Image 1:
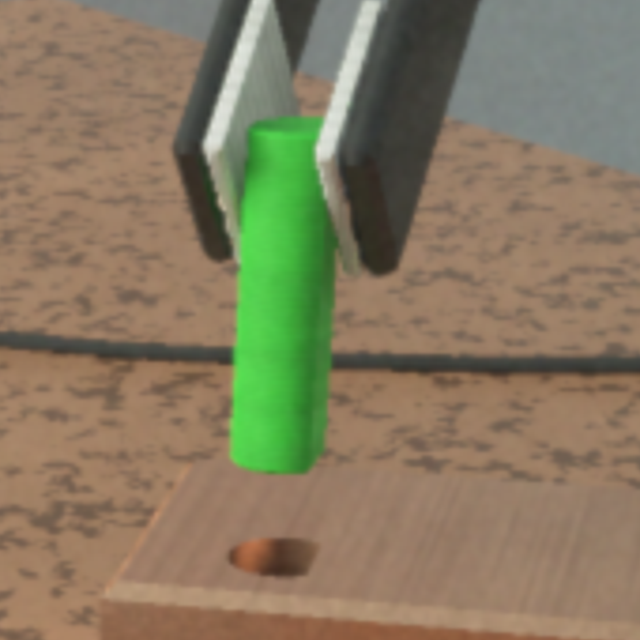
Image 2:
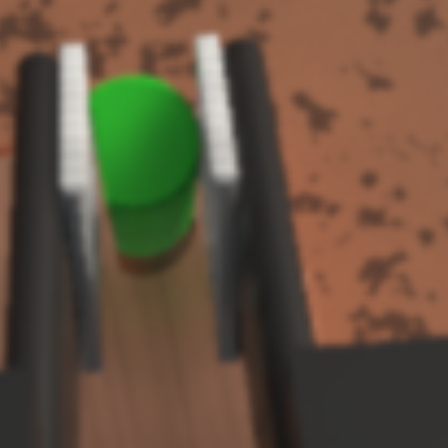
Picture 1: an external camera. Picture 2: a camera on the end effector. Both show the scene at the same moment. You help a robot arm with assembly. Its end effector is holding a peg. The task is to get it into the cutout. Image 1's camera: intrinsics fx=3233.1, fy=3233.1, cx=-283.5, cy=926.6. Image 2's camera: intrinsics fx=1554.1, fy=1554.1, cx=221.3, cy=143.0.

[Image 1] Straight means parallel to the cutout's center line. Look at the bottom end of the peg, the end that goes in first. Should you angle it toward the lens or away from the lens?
away
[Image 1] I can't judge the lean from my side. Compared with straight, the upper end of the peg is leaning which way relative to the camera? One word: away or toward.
away
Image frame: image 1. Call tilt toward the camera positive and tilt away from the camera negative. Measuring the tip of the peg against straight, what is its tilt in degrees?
+4.5°
